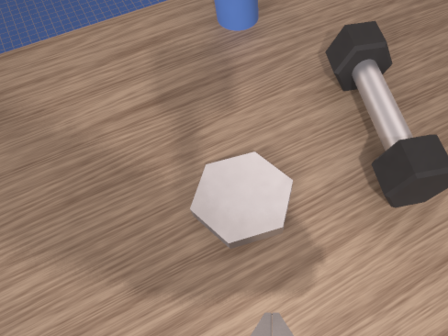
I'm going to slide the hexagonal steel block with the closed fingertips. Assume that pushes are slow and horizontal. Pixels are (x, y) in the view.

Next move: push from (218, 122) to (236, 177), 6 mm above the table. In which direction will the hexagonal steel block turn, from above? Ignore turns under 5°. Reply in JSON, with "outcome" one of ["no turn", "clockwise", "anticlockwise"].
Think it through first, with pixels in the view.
In the view, it goes mostly down.
The center of mass is at (243, 198).
The push's line passes through the center of mass.
Pushing down, through the center of mass, slides it with almost no turn.
Answer: {"outcome": "no turn"}
